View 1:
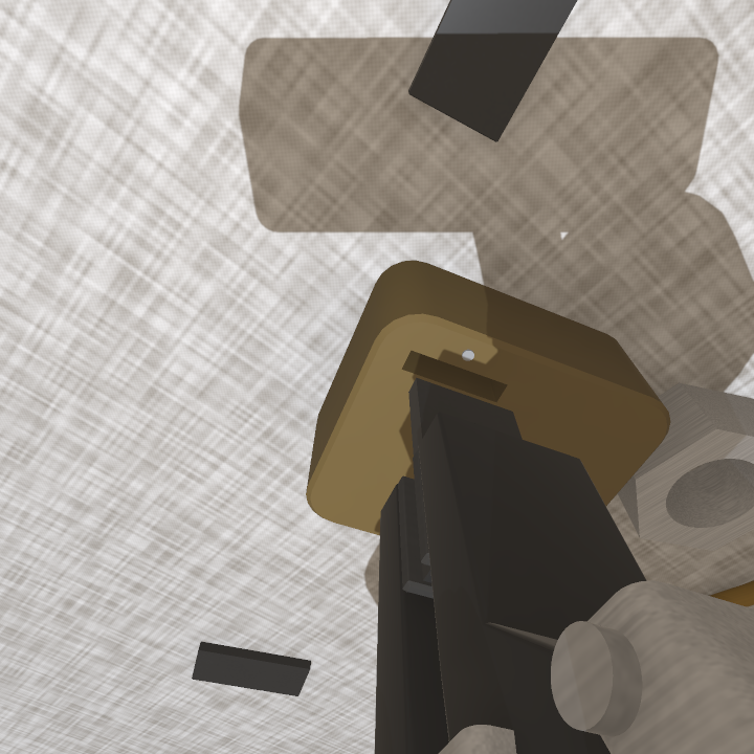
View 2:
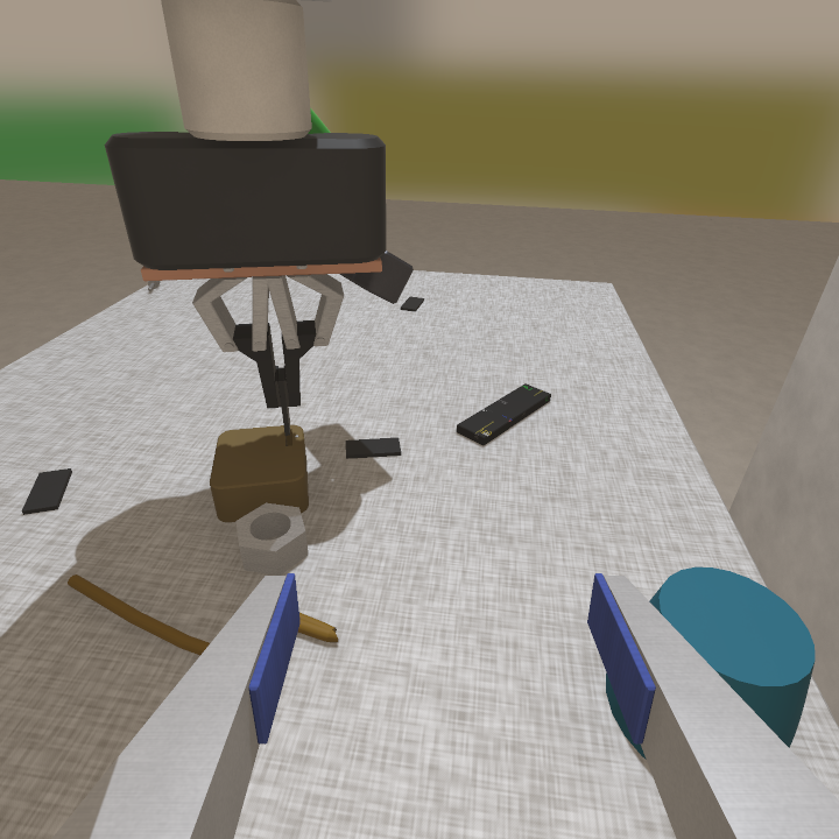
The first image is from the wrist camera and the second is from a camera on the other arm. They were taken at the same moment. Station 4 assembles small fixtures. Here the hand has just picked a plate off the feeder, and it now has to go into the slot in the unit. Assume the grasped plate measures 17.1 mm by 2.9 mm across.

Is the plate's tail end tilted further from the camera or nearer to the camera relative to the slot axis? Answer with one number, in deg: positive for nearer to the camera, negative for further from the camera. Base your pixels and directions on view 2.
-0.2

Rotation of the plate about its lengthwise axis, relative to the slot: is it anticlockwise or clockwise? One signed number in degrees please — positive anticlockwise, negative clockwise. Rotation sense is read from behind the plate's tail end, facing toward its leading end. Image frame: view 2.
0.0
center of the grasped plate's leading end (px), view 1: (461, 401)
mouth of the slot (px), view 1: (455, 377)
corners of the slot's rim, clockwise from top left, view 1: (411, 350), (507, 384), (496, 402), (401, 369)
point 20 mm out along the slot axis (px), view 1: (471, 453)
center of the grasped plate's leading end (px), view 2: (287, 427)
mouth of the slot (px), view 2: (288, 437)
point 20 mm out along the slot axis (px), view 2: (285, 408)
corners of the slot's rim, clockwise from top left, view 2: (285, 429), (292, 428), (292, 445), (285, 446)
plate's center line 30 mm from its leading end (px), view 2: (282, 383)
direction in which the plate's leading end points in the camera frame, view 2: [-0.02, 0.85, 0.53]
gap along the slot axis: 7 mm
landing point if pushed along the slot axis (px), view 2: (288, 437)
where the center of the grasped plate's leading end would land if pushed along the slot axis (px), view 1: (456, 377)

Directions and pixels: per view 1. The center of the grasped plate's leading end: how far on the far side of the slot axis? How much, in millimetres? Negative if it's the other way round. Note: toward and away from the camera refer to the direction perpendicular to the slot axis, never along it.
0
